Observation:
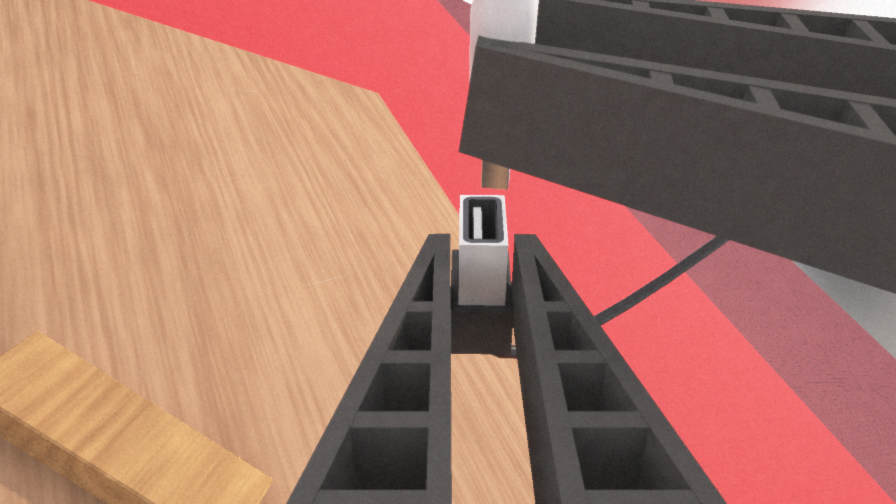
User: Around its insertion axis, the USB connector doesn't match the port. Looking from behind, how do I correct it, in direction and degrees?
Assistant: Counter-clockwise by 6°

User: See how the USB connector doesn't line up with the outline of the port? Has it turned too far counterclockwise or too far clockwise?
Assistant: clockwise

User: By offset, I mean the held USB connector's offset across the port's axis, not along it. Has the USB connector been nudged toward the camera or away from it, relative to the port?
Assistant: Away from it

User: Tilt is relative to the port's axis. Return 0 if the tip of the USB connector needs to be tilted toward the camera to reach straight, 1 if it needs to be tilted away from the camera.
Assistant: 0

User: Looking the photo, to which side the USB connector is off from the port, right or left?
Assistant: Right

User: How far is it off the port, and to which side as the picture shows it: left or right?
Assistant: 2.1 mm to the right

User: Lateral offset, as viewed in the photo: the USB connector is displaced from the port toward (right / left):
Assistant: Right
